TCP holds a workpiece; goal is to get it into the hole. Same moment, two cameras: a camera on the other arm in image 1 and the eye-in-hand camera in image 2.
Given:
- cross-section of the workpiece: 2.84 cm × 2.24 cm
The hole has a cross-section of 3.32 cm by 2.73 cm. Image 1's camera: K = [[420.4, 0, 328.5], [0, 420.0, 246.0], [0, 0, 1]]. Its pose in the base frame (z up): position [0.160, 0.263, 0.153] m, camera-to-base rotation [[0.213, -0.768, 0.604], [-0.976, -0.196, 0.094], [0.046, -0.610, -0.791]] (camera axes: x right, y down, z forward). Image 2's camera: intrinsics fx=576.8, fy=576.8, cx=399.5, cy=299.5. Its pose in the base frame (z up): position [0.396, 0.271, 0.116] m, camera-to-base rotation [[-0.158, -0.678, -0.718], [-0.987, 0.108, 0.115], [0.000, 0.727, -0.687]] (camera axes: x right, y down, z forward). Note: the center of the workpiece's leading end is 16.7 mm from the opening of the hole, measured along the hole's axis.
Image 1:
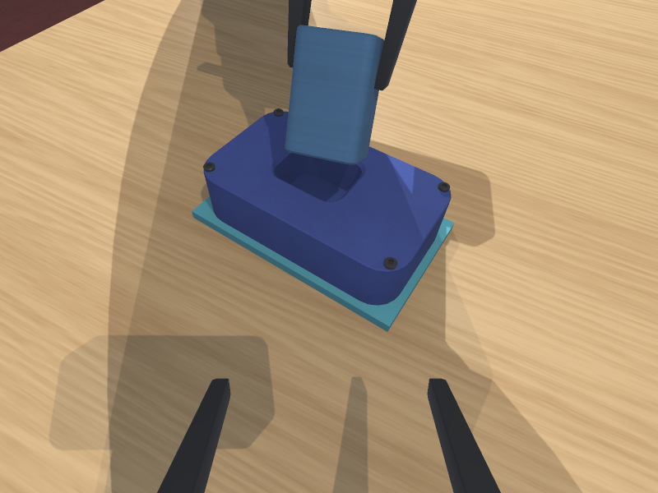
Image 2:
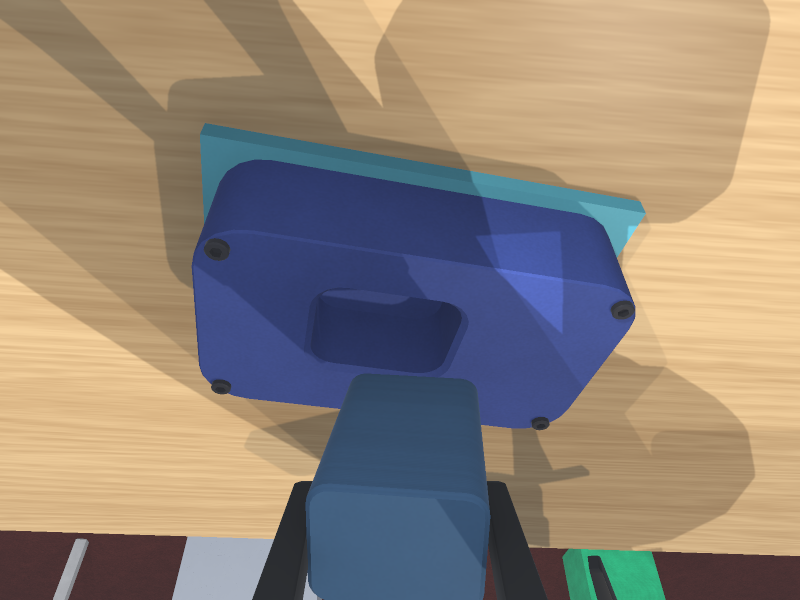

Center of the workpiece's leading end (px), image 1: [326, 154]
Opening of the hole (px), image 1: [318, 168]
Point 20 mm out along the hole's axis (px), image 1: [319, 130]
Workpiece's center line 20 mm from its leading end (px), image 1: [334, 100]
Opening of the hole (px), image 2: [384, 338]
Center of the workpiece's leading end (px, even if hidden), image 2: [412, 420]
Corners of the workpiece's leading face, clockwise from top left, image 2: [353, 374], [475, 381], [469, 464], [353, 456]
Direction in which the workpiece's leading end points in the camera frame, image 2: [0.08, -0.29, 0.95]
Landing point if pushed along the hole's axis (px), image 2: [411, 360]
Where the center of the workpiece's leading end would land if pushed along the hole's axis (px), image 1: [325, 185]

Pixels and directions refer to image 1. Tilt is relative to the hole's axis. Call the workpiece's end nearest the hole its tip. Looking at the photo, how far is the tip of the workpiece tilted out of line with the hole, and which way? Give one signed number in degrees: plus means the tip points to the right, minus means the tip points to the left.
-5.3°

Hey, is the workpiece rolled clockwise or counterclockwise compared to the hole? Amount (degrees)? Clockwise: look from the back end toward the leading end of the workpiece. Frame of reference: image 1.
11.8° counterclockwise

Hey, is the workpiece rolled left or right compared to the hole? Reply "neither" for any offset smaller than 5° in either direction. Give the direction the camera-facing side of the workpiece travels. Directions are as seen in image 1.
Right

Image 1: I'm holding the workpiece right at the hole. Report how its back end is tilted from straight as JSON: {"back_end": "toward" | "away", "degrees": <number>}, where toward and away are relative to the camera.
{"back_end": "away", "degrees": 29.5}

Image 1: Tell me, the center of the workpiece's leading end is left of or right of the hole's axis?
Right

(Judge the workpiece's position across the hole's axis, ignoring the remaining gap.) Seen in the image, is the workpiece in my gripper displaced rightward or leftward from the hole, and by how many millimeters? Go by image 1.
Rightward, 3.2 mm

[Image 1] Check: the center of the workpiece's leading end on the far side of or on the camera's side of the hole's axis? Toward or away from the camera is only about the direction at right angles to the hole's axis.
Camera's side

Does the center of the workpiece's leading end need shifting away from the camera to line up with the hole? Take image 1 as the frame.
Yes

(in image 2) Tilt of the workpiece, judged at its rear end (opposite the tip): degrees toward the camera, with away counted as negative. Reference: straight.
29.6°
